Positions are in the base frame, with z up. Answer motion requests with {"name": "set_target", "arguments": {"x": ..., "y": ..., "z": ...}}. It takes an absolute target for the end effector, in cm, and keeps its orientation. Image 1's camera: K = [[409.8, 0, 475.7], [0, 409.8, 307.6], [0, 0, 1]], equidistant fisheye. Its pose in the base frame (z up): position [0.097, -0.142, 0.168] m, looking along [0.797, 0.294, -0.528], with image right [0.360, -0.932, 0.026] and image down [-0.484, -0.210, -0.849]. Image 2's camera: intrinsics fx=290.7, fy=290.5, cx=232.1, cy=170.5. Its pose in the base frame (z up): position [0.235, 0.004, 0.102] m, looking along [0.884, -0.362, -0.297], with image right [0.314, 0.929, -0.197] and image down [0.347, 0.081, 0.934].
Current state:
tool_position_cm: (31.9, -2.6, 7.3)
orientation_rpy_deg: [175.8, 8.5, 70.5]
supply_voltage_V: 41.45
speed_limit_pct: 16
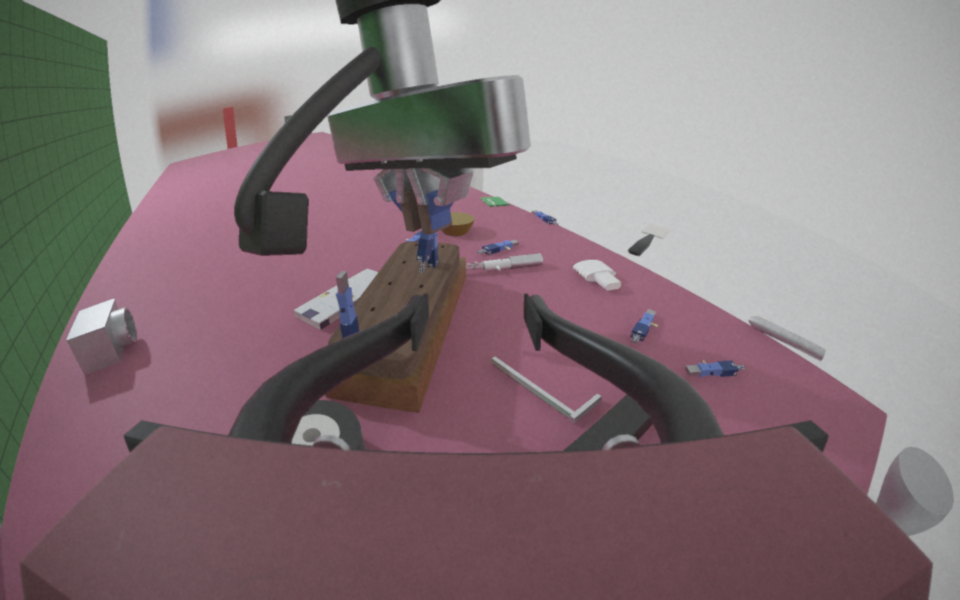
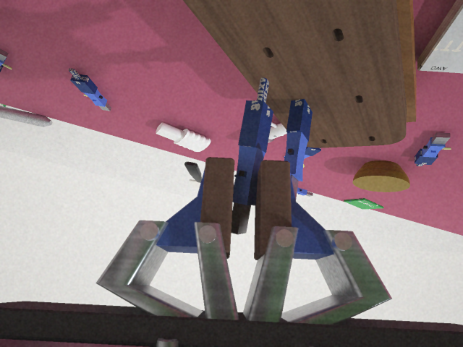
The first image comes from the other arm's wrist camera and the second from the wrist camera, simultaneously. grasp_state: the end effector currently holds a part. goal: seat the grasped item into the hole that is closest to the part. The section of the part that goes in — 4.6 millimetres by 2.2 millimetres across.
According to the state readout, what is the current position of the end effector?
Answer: (31.9, -2.6, 7.3)
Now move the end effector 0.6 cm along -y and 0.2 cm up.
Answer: {"name": "set_target", "arguments": {"x": 31.9, "y": -3.2, "z": 7.5}}
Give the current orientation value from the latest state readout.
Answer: [175.8, 8.5, 70.5]
